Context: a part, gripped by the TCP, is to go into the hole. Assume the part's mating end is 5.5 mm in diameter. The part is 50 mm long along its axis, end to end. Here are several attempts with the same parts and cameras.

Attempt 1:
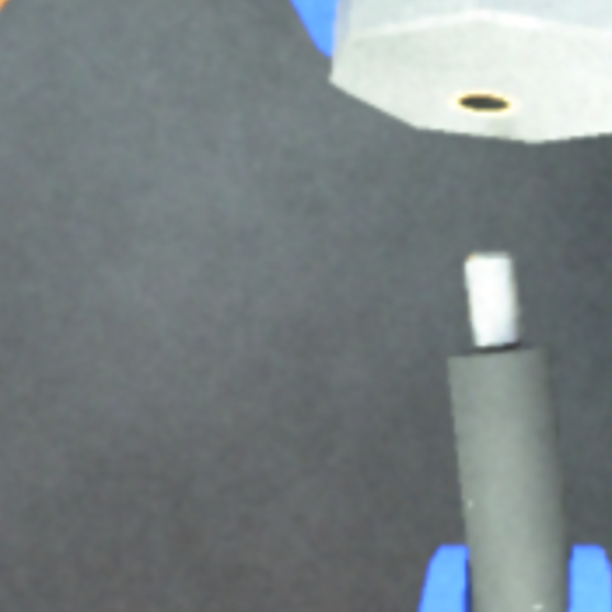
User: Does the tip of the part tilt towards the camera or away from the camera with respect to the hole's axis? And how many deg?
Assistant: 13° towards

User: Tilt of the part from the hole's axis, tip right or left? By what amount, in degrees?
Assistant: 8° left
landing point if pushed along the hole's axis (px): [495, 103]
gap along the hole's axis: 17.6 mm

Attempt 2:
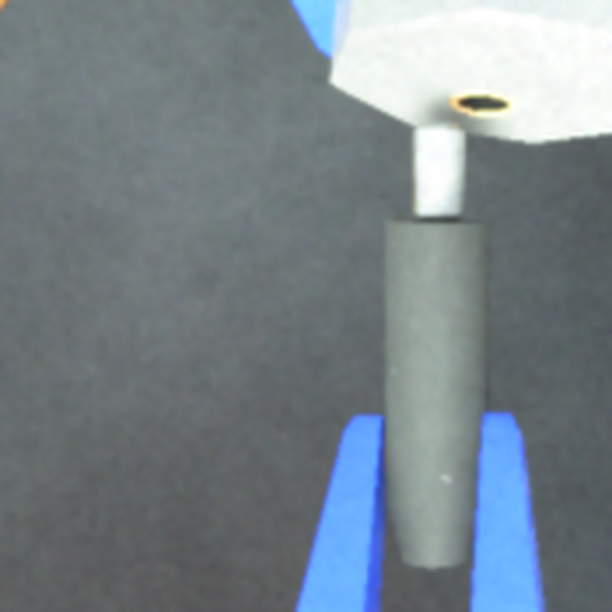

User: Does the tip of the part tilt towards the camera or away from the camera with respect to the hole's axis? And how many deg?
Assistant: 17° towards

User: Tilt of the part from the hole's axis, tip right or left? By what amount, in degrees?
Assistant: 2° left
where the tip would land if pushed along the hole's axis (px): [442, 93]
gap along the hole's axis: 3.5 mm

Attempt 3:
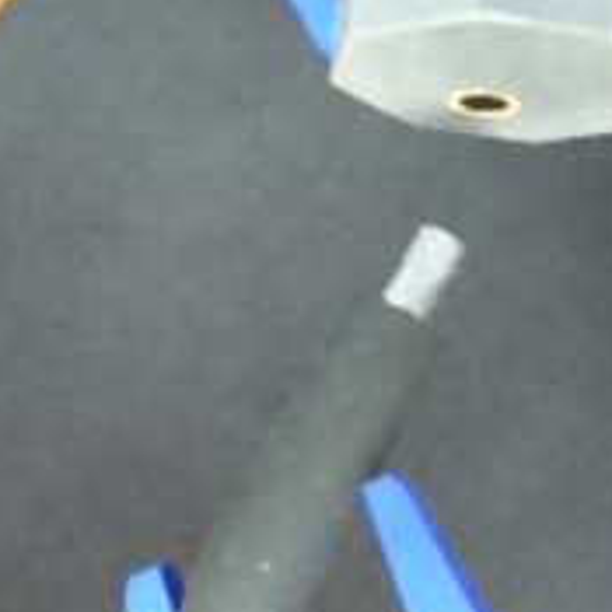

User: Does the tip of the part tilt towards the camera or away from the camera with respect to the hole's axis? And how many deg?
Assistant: 4° away

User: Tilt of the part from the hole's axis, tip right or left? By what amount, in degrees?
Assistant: 25° right
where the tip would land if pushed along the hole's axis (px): [454, 90]
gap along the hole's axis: 16.5 mm

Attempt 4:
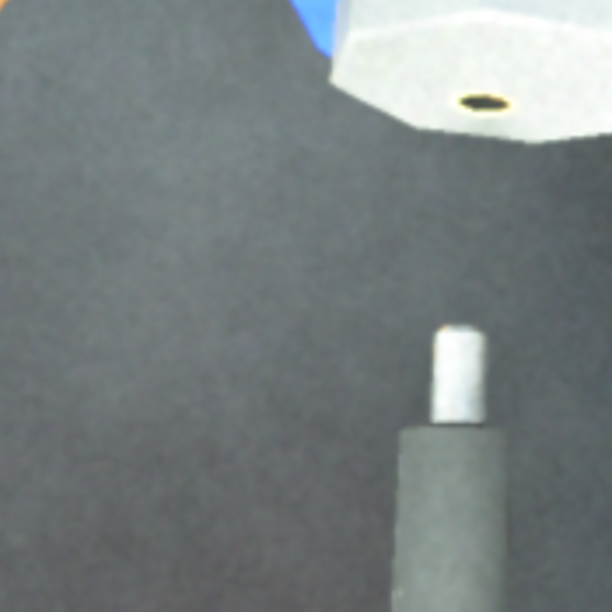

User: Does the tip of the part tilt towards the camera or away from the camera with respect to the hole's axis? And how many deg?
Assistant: 0°

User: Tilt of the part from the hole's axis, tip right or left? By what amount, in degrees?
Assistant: 0°
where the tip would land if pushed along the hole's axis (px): [472, 81]
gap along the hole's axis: 27.5 mm

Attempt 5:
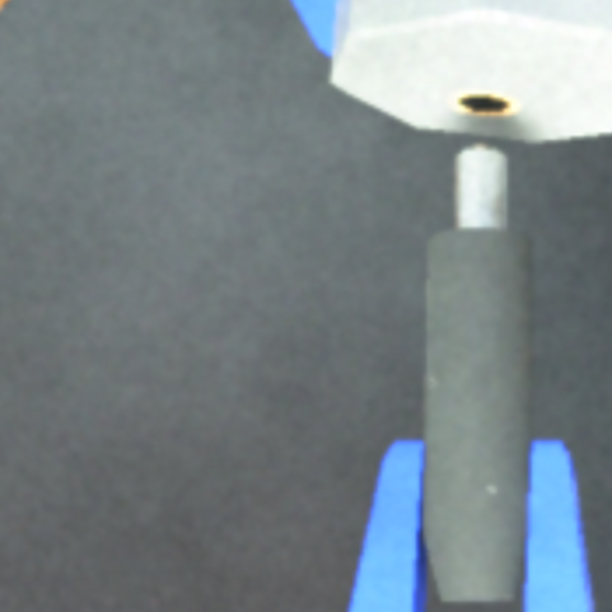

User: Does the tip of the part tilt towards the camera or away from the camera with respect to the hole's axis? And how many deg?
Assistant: 5° away

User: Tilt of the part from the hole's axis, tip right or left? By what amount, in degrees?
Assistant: 2° left
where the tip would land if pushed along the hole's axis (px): [483, 102]
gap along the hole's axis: 5.9 mm

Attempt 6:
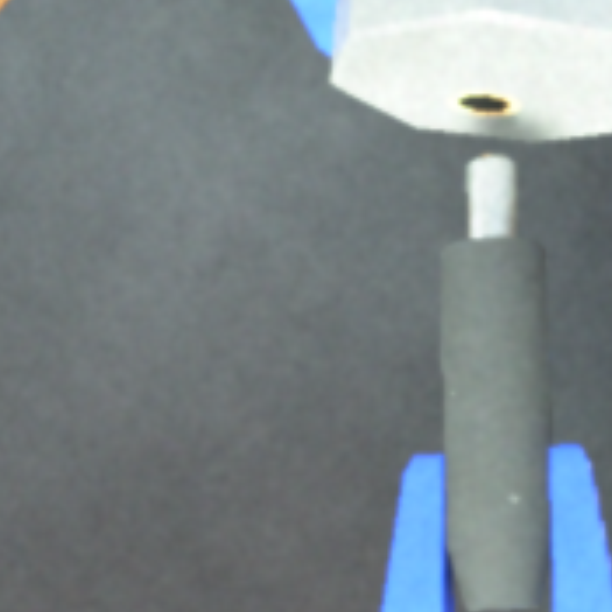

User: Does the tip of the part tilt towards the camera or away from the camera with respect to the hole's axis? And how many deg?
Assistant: 4° away

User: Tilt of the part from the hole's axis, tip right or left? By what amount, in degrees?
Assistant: 3° left
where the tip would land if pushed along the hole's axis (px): [494, 102]
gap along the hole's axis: 6.8 mm

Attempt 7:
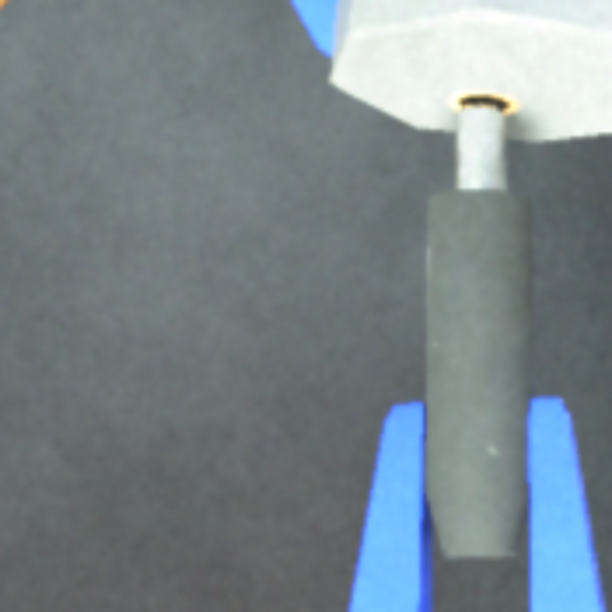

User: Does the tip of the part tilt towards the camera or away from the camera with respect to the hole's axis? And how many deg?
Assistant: 1° away

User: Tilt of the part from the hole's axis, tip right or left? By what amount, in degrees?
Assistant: 2° left
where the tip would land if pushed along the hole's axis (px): [481, 98]
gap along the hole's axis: 1.4 mm

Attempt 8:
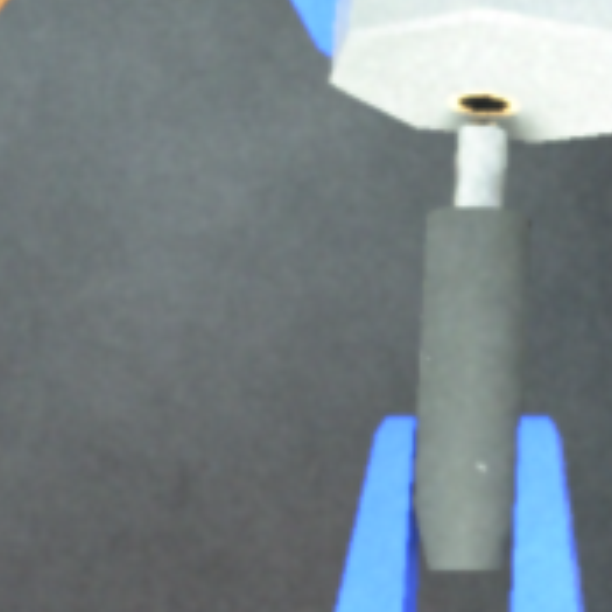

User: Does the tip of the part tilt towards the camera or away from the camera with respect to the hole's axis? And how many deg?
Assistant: 0°

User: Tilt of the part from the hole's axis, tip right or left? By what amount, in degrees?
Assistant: 0°
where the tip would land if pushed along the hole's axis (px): [484, 103]
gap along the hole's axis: 2.7 mm
